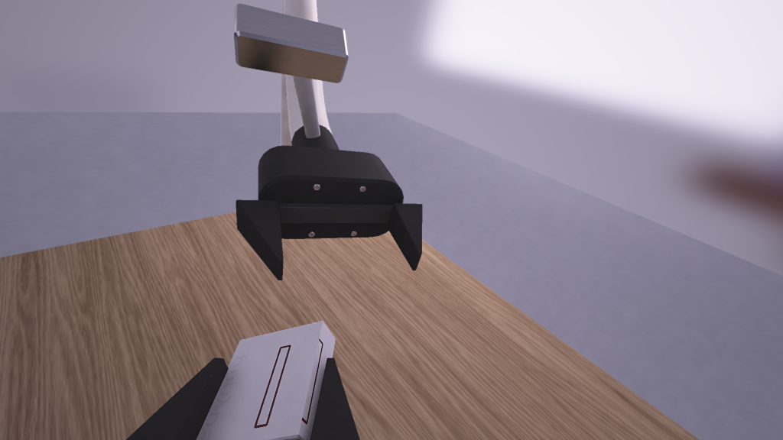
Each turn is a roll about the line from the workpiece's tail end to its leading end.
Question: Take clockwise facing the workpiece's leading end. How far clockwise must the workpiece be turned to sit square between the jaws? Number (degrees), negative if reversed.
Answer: -19
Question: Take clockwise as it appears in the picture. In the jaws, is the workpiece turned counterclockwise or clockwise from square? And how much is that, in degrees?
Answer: 19 degrees counterclockwise
